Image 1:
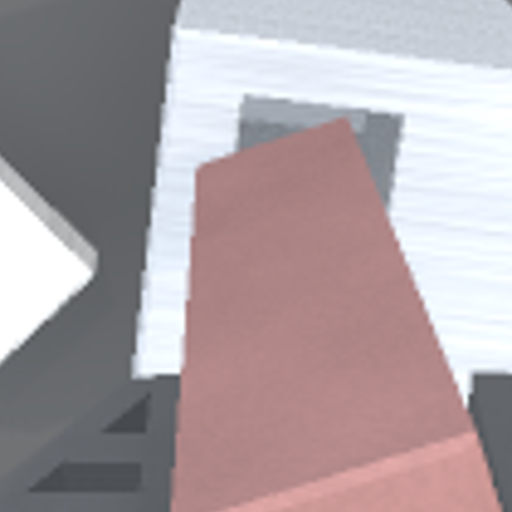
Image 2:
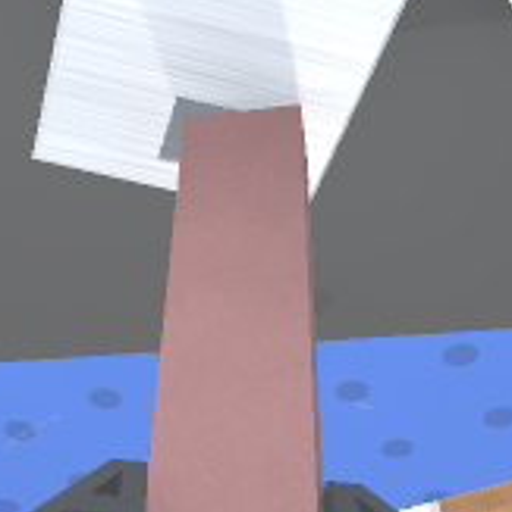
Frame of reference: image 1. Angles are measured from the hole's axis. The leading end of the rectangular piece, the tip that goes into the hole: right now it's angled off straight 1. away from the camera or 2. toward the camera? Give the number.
1
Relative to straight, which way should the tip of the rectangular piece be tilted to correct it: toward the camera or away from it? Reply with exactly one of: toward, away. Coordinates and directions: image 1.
toward
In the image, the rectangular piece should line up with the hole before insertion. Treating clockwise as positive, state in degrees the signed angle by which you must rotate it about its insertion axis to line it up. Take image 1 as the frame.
+25°
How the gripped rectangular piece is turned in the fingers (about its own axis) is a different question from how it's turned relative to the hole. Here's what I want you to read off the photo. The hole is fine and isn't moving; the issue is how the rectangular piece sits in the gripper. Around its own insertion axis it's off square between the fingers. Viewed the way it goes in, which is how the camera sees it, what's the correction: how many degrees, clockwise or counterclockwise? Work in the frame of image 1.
18 degrees clockwise
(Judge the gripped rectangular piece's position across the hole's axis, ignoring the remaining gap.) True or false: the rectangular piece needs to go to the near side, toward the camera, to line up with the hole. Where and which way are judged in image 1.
True
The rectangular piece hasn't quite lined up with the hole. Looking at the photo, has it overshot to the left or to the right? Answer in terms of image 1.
It has overshot to the left.
